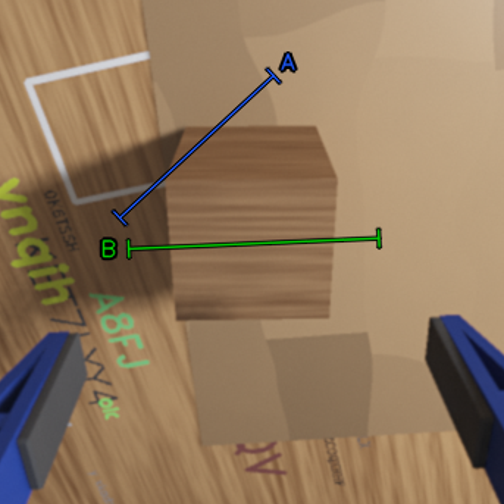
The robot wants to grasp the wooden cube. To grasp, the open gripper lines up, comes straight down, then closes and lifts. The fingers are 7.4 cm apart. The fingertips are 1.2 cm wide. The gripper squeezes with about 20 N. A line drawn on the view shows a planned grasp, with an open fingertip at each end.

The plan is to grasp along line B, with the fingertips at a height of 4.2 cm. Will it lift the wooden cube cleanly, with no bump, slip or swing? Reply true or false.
true
